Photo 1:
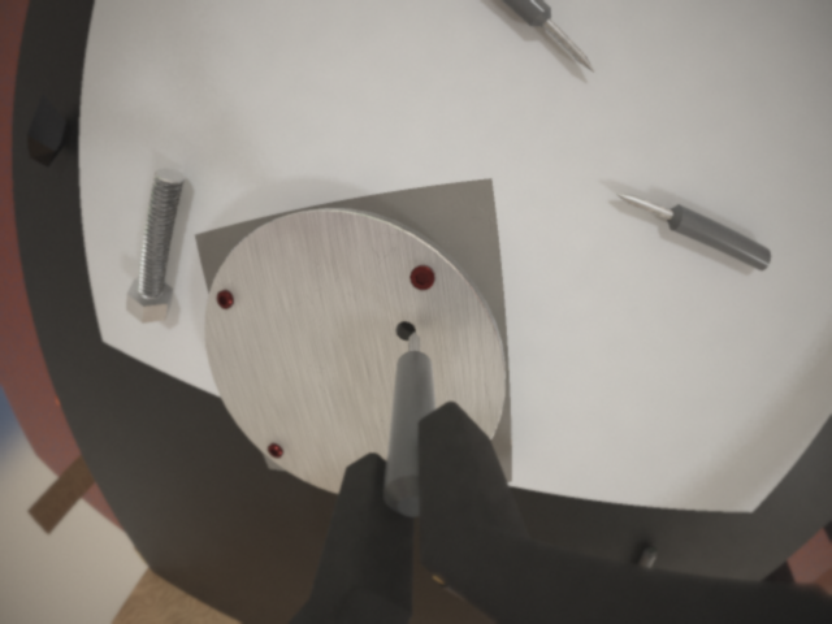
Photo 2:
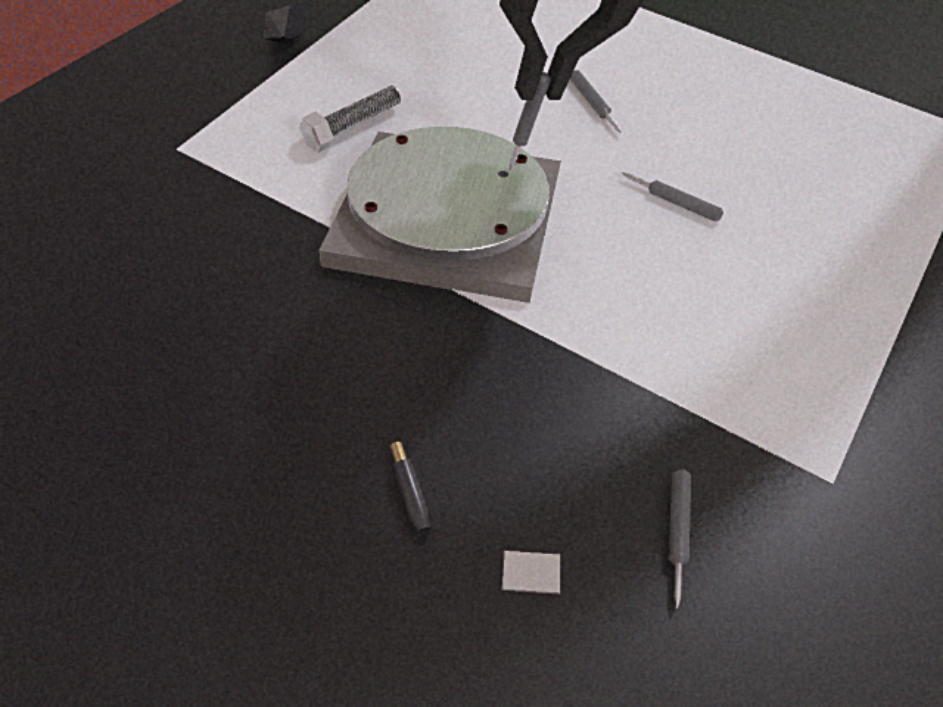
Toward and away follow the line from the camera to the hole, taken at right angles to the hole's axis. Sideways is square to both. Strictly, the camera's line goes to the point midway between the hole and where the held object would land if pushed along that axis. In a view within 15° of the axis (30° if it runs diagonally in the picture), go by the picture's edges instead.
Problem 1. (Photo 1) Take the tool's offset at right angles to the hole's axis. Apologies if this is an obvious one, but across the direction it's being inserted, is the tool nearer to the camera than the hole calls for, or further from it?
nearer
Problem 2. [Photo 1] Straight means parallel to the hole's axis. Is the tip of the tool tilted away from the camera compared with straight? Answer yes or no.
yes
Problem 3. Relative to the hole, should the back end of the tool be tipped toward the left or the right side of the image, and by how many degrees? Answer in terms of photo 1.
Toward the left side, 10 degrees
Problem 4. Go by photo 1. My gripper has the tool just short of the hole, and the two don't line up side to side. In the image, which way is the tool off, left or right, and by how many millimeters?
Right, 2 mm
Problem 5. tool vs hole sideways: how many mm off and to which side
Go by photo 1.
2 mm, right
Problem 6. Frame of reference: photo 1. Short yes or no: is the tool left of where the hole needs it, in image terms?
No
